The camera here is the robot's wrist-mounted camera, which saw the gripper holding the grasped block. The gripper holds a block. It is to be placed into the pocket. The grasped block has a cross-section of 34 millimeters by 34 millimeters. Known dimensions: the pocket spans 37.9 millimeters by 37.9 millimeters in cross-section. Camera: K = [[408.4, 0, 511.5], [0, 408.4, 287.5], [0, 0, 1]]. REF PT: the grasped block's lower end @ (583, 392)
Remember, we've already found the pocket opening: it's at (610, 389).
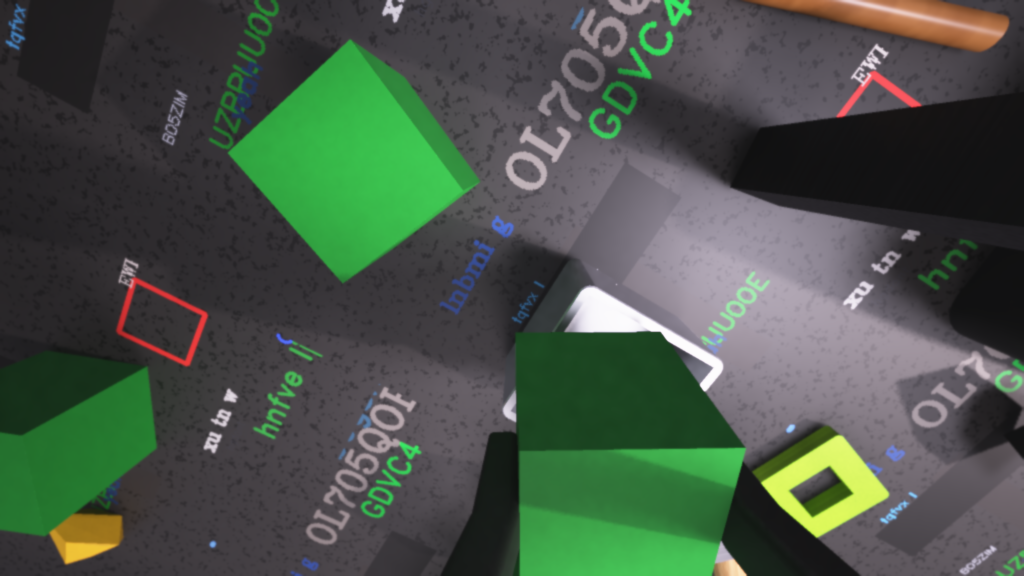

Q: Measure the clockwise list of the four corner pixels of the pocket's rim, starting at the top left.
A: (589, 295), (714, 367), (627, 471), (510, 411)

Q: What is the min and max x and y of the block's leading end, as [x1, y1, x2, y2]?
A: [515, 330, 660, 446]

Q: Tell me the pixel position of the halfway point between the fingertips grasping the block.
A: (602, 452)

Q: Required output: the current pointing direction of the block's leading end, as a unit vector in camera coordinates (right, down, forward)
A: [-0.01, -0.38, 0.92]

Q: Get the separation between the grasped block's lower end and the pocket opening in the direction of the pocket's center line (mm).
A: 4.2

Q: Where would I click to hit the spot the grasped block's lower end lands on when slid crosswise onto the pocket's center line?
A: (613, 398)

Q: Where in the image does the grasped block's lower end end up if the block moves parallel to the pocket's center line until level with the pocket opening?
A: (581, 383)

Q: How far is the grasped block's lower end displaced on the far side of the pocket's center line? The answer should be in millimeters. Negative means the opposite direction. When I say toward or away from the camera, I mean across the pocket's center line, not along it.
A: -4.2

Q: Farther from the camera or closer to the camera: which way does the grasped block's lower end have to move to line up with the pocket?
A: farther

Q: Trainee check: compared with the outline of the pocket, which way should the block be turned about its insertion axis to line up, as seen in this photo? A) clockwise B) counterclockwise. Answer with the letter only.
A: A

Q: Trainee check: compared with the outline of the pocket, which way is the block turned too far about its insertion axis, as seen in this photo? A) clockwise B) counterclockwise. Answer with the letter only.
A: B

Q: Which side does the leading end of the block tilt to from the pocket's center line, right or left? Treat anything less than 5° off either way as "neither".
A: neither

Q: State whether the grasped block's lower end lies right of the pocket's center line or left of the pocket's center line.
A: left

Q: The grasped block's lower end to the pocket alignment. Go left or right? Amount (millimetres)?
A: 6.4 mm right

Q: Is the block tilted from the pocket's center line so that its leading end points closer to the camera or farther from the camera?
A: closer

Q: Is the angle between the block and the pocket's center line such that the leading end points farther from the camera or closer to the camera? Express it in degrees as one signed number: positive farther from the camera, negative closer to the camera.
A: -5
